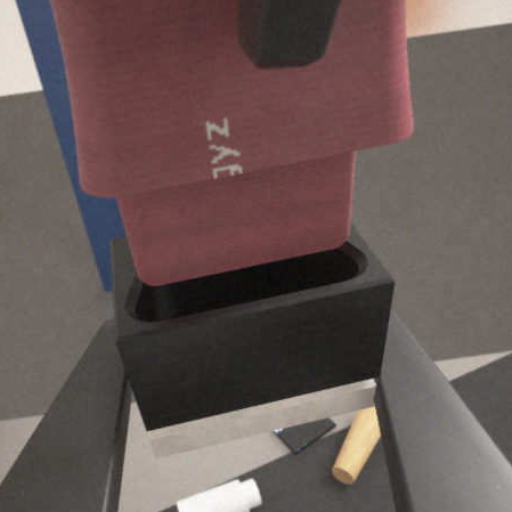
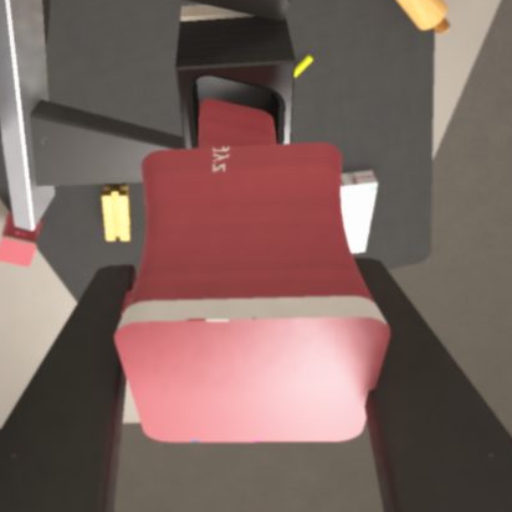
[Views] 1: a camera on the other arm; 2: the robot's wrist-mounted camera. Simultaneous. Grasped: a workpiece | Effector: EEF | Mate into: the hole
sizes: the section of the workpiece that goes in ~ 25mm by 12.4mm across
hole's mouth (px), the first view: (238, 256)
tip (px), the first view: (236, 238)
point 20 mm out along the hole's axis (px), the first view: (222, 104)
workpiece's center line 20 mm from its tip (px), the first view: (219, 75)
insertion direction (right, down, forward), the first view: [0.11, 0.77, 0.63]
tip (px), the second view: (237, 153)
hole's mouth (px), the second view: (237, 143)
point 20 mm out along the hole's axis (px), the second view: (241, 219)
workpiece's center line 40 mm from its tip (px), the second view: (248, 346)
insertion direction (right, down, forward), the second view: [0.03, -0.68, 0.74]
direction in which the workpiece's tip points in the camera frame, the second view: [0.03, -0.68, 0.74]
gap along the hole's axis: 2.9 mm
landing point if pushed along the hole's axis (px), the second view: (237, 143)
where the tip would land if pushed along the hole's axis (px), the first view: (238, 256)
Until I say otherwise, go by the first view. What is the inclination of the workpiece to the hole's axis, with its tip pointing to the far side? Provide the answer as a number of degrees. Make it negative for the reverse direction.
0
